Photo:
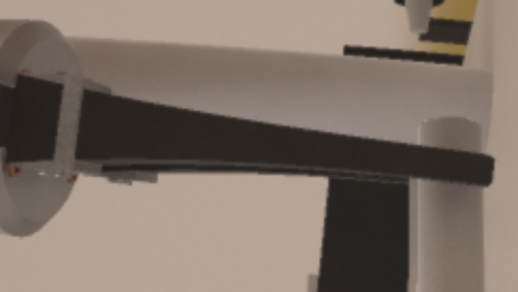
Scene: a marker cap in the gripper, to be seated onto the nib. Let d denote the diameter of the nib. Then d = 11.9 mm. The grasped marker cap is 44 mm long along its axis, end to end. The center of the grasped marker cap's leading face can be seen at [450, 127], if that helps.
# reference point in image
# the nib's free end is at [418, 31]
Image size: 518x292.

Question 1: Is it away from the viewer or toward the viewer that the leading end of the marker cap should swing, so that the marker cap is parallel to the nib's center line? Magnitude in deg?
12° toward

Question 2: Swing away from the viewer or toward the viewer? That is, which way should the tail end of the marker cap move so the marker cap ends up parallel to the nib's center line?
away

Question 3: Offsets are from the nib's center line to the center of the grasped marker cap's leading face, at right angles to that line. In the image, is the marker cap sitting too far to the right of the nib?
Yes

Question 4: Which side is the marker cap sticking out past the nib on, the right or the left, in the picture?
right

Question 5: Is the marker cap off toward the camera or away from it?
away

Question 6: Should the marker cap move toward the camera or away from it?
toward
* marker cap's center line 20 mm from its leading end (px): [450, 205]
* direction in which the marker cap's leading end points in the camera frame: [0.02, -0.97, 0.23]
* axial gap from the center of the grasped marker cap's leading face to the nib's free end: 14.8 mm
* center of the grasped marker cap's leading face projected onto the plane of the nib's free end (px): [450, 70]
